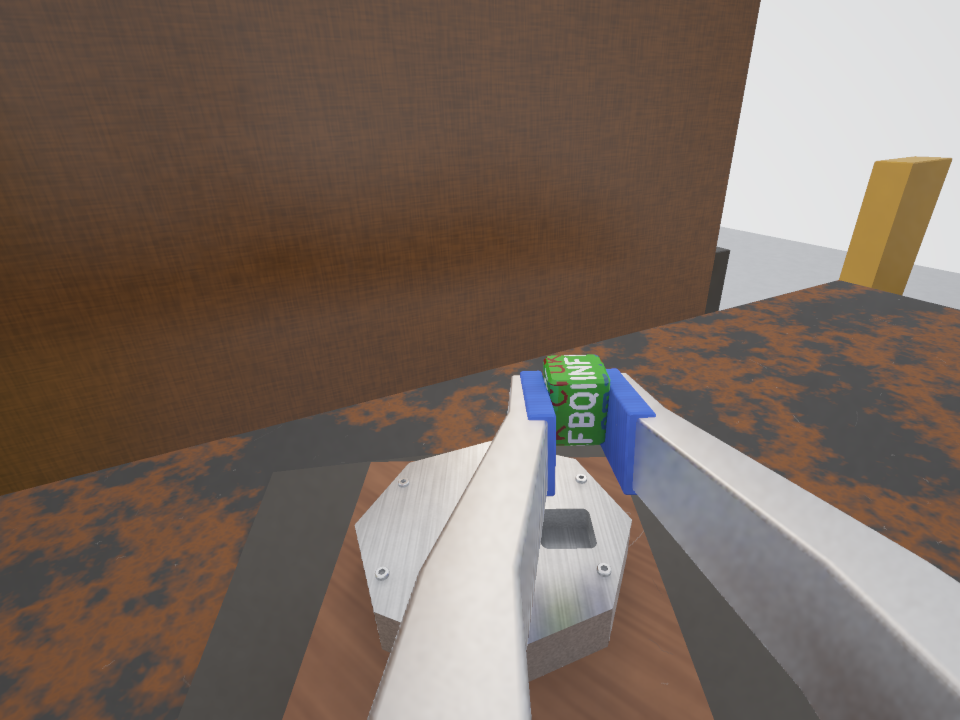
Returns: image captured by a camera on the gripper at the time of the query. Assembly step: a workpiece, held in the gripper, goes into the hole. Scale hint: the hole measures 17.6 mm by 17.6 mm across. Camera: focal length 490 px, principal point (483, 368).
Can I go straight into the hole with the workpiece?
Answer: Yes. It's lined up and straight, so guide it straight in.

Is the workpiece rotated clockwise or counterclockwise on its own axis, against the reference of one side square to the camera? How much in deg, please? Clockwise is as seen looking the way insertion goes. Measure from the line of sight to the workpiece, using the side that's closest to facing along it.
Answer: counterclockwise, 10°

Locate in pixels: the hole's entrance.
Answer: (566, 527)

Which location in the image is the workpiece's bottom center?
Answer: (572, 430)

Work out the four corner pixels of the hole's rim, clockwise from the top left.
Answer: (536, 509), (588, 508), (598, 548), (541, 549)

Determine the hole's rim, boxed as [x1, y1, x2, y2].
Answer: [536, 508, 598, 549]

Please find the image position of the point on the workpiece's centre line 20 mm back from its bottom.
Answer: (575, 370)

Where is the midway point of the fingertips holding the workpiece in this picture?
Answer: (568, 403)

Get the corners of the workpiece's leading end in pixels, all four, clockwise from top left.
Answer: (544, 417), (592, 416), (602, 445), (550, 446)

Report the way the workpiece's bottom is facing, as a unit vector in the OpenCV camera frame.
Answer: [0.04, 0.89, 0.46]

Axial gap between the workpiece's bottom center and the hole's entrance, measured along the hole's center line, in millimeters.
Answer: 38.0 mm

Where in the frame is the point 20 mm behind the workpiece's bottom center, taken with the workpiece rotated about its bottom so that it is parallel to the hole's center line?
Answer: (575, 370)

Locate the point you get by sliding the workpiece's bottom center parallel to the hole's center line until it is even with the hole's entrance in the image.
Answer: (566, 527)

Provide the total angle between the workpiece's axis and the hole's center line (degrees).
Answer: 0°
